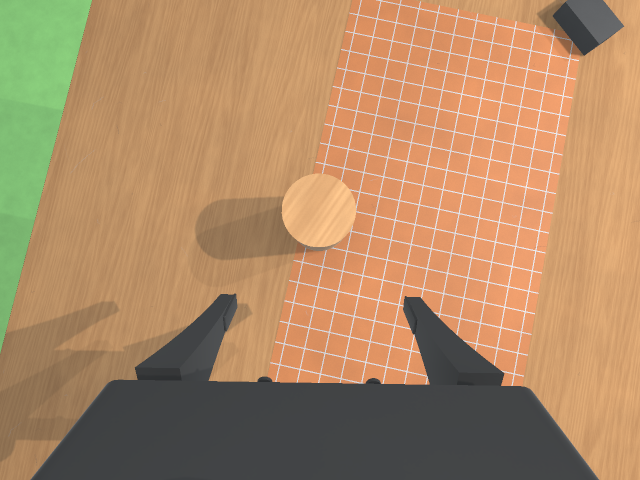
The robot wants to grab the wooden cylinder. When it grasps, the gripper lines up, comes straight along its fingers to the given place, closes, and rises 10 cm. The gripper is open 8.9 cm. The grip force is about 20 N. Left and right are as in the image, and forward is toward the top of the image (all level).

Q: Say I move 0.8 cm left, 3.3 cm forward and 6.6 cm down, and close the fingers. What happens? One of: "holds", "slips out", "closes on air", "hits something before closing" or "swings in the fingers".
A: slips out
